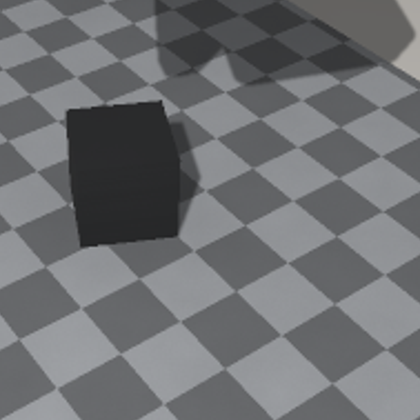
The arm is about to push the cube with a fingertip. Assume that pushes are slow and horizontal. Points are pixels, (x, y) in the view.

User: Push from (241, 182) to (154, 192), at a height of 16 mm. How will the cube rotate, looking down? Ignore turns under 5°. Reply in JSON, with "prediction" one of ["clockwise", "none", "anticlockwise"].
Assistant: {"prediction": "clockwise"}
